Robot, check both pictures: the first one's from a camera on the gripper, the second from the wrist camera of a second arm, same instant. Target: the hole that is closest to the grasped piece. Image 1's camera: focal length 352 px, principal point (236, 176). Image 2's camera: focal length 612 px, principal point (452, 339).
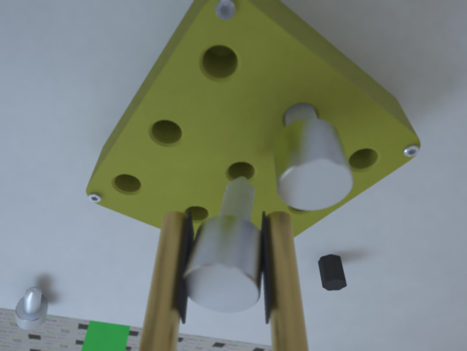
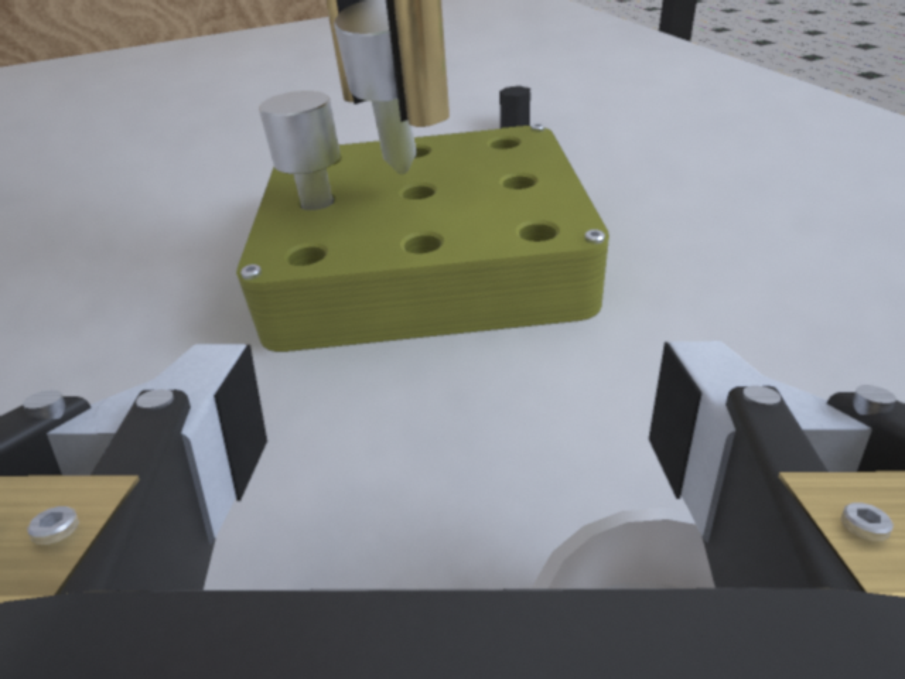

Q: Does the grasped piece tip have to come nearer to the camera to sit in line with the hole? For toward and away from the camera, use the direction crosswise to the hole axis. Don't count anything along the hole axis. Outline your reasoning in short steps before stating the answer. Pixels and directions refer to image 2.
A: Image 2: tip at (402, 171), hole at (418, 190)
Image 1: tip at (242, 180), hole at (241, 173)
Let g be the gap along the axis, d the offset away from image 2's camera, and s the offset to the right in image 2
s ≈ -4.6 mm
In image 2 it looks 7.2 mm out along the axis: 0.9 g + 0.43 d = 7.2
In image 1 it looks 0.4 mm across the axis (right is positive): 0.81 d - 0.59 s = 0.4
Solving: g = 9.4 mm, d = -2.9 mm
Answer: No
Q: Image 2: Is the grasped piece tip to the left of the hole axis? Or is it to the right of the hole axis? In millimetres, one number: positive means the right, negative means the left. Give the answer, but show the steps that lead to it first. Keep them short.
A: Tip at (402, 171), hole at (418, 190)
Gap along the axis ≈ 9.4 mm
Pushed straight in, it lands at (405, 195)
Its miss has a component of 12.8 px to the left
Scale that way ≈ 2.77 px/mm
Offset = 12.8 / 2.77 = 4.6 mm
Answer: -4.6
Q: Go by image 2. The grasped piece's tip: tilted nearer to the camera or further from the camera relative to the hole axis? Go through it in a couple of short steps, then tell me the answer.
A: If it were straight, the grasped piece would be seen about 66° from end-on
It's seen about 55° from end-on
Its rear end leans 66 - 55 = 11° nearer to the camera, so its tip points further from the camera
Answer: Further
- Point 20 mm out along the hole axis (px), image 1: (241, 209)
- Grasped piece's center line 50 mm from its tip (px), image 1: (221, 283)
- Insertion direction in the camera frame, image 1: [0.00, -0.72, 0.70]
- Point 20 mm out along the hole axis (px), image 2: (411, 136)
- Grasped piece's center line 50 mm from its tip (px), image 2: (375, 24)
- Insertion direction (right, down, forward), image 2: [0.07, 0.77, 0.63]
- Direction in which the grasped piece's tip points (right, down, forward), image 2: [0.09, 0.63, 0.77]
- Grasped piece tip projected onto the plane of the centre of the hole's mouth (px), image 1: (242, 164)
